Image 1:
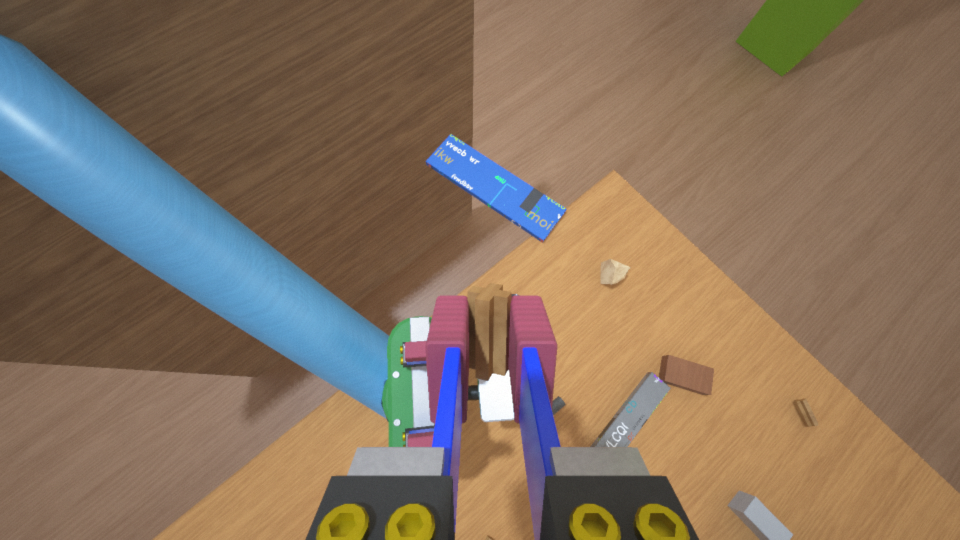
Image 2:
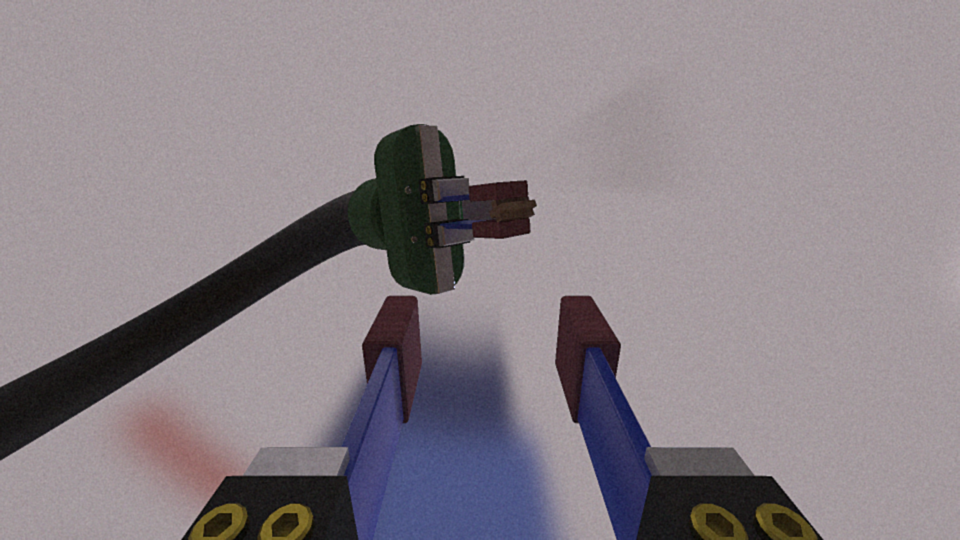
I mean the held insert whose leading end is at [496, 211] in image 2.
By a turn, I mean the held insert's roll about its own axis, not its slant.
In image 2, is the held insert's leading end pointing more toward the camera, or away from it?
toward
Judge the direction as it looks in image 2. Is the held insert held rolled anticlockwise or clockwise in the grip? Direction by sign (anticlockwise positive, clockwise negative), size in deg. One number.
21
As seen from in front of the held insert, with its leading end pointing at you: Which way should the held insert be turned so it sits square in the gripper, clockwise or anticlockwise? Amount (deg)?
clockwise, 21°
